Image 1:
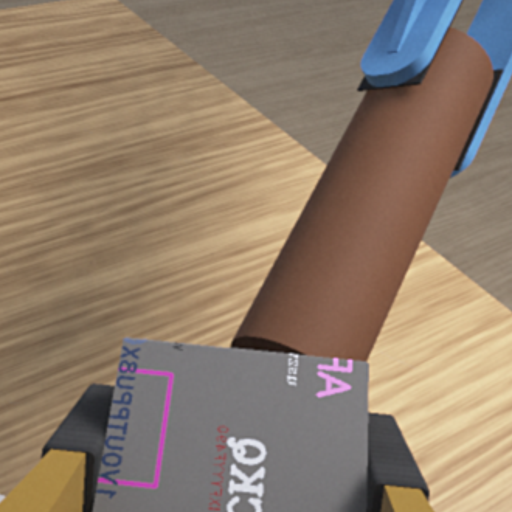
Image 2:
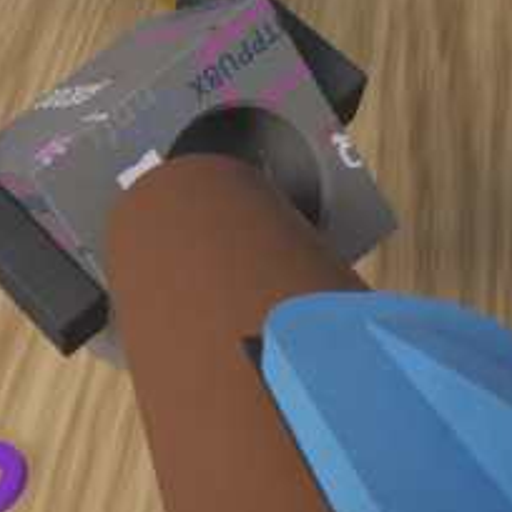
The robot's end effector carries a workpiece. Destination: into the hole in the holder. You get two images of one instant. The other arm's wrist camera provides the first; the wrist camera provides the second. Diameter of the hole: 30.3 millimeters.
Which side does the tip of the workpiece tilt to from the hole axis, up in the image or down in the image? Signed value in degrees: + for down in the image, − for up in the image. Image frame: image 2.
-14
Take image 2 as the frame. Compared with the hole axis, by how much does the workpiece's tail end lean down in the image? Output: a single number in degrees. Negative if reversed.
14
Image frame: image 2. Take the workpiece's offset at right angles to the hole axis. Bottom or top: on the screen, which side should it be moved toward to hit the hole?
top
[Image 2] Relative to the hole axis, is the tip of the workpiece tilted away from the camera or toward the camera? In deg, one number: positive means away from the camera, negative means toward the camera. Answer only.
16
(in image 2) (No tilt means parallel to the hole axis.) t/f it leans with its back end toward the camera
true
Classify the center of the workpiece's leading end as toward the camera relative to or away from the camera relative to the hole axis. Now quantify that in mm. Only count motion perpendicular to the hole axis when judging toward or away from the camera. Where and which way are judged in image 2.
10.1 mm toward
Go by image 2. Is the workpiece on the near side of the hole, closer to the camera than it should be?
Yes
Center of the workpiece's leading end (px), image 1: x=288, y=373
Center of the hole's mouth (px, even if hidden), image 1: x=228, y=391
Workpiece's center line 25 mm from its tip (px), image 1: x=331, y=286
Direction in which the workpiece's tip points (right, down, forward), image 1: [-0.45, 0.80, -0.39]
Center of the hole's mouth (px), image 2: x=245, y=200
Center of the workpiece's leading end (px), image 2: x=197, y=247
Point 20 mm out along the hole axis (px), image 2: x=314, y=207
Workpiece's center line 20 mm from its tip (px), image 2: x=220, y=289
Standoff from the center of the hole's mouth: 5.5 mm
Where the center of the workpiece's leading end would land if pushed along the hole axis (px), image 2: x=182, y=244
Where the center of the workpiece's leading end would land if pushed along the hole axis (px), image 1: x=286, y=395
